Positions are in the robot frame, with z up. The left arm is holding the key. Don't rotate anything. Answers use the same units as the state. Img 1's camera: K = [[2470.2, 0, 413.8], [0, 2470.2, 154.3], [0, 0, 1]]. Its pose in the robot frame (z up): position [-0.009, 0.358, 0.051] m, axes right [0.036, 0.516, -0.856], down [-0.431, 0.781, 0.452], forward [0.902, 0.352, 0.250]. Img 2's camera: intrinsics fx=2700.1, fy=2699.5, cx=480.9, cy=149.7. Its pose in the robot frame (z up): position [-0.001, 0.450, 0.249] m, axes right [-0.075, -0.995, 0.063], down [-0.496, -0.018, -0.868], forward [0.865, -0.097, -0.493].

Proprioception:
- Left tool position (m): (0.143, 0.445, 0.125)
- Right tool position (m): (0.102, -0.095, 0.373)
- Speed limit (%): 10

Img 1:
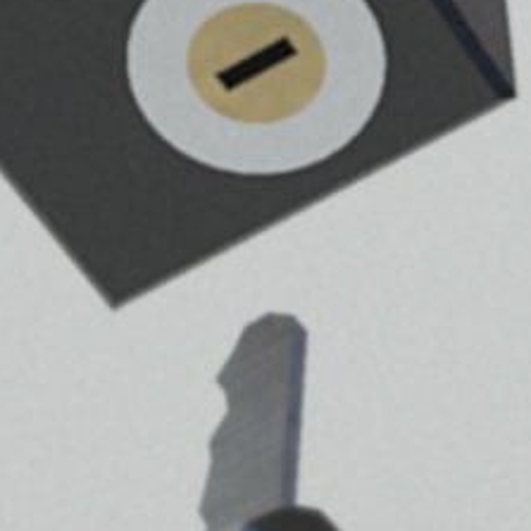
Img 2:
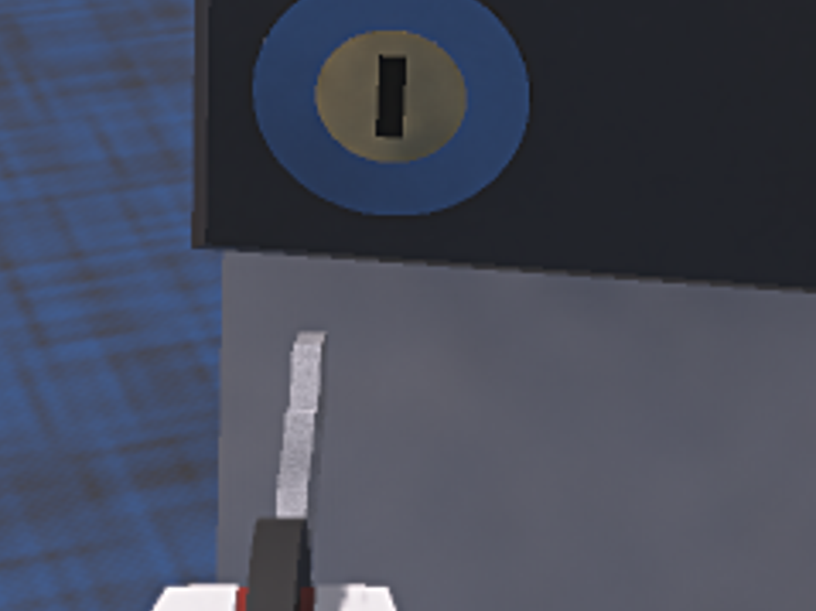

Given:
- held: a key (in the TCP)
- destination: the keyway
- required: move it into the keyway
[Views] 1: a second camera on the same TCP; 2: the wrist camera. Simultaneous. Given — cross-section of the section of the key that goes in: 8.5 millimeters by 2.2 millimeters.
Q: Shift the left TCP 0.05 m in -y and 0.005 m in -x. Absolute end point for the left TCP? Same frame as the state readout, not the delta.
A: (0.138, 0.395, 0.125)
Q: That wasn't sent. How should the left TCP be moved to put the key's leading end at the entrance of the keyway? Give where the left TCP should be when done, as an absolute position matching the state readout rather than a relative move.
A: (0.186, 0.437, 0.125)
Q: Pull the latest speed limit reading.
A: 10%
